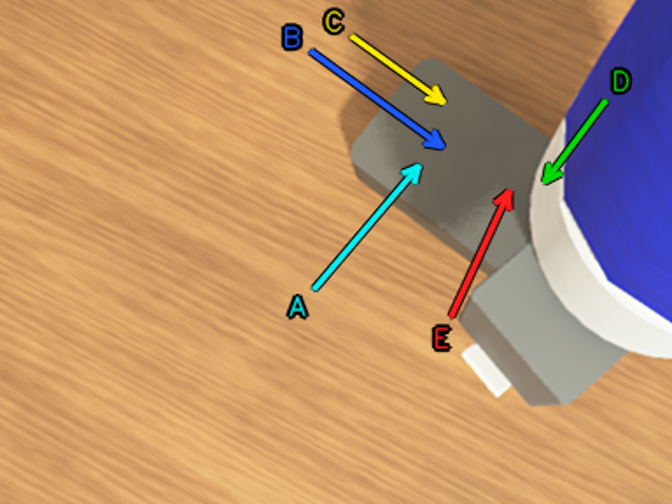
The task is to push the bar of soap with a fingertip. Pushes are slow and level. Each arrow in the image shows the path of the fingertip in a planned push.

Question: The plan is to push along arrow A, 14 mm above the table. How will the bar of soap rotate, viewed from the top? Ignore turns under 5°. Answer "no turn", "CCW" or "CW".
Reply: CW
